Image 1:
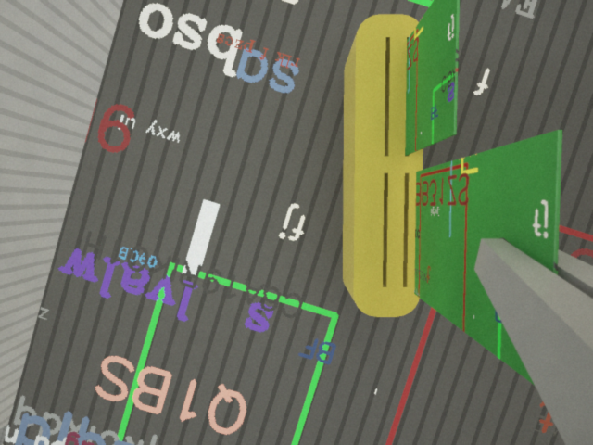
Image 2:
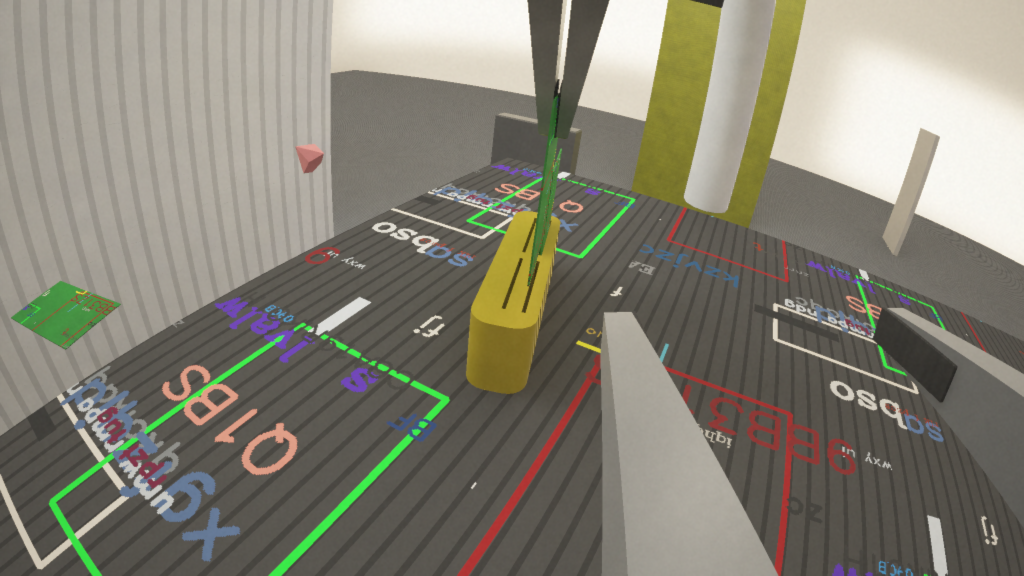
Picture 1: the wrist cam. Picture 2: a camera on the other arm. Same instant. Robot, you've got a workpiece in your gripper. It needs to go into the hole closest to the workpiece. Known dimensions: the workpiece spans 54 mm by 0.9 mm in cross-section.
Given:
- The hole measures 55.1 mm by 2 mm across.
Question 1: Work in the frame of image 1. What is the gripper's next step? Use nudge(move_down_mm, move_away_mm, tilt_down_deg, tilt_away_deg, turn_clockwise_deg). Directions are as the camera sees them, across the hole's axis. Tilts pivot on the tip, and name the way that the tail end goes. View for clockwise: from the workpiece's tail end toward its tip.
nudge(0.1, -0.2, 0, 0, 0)
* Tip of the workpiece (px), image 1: x=416, y=233
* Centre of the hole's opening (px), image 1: x=405, y=230
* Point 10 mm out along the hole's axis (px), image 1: x=412, y=232
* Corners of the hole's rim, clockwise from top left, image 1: x=404, y=173, x=408, y=173, x=407, y=286, x=402, y=286
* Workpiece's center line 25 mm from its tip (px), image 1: x=438, y=238
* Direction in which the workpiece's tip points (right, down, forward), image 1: [0.01, -0.05, 1.00]
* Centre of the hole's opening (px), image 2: x=531, y=284
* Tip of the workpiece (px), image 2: x=535, y=261
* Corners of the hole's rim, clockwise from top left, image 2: x=536, y=261, x=540, y=261, x=525, y=312, x=521, y=311
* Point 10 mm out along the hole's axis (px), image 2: x=534, y=268
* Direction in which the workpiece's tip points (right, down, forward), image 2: [-0.11, 0.85, 0.51]
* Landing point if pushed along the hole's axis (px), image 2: x=532, y=284
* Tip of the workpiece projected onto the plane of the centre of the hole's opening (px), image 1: x=406, y=230
